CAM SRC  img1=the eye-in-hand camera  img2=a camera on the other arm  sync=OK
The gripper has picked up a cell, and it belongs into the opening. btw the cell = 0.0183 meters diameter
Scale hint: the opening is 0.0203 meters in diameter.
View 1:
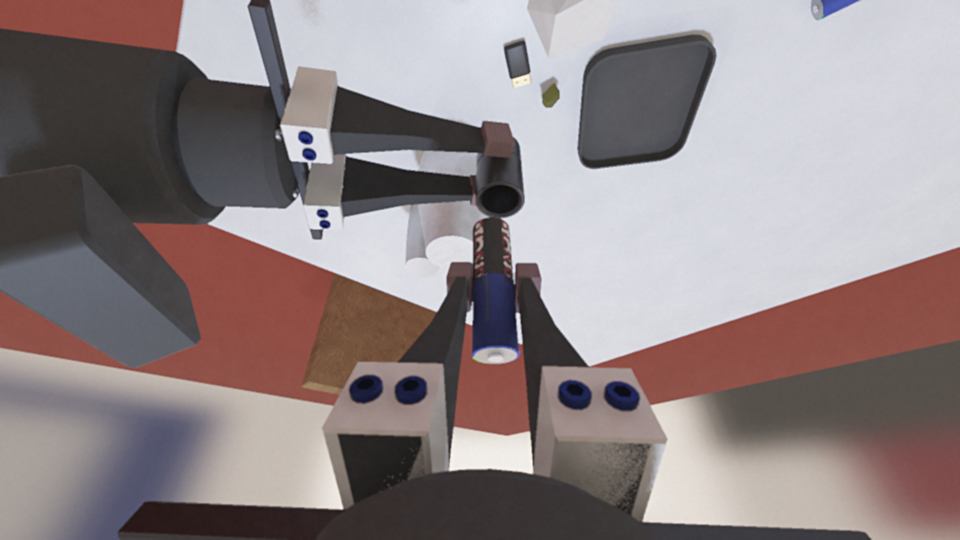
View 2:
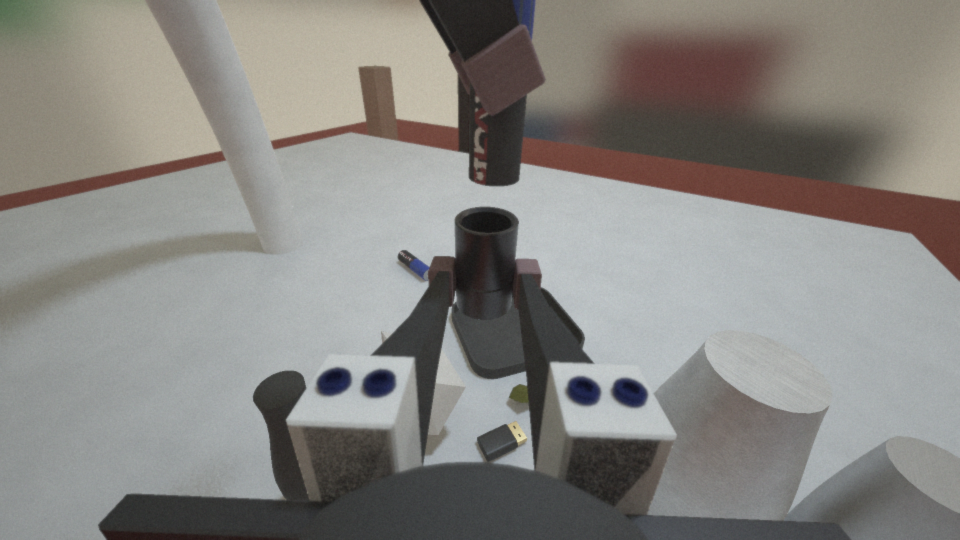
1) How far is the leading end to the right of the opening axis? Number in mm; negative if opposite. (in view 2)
2
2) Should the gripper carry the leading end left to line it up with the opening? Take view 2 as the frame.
yes
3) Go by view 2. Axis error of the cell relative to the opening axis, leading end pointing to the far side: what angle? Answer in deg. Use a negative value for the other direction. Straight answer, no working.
-1
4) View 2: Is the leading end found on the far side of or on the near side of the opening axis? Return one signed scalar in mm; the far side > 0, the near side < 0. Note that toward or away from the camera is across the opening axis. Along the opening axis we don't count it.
-4
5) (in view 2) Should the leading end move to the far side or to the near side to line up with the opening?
far side
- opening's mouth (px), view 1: (500, 201)
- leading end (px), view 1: (491, 229)
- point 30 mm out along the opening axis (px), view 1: (501, 246)
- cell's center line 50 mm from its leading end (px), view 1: (494, 320)
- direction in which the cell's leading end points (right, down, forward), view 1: [-0.01, -0.82, 0.57]
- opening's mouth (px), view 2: (486, 219)
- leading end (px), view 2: (493, 178)
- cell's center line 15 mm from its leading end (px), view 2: (496, 135)
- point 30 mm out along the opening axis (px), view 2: (489, 142)
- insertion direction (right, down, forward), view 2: [-0.02, 0.83, 0.56]
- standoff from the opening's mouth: 18 mm
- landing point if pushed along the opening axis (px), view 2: (491, 224)
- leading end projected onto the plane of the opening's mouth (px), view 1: (491, 203)
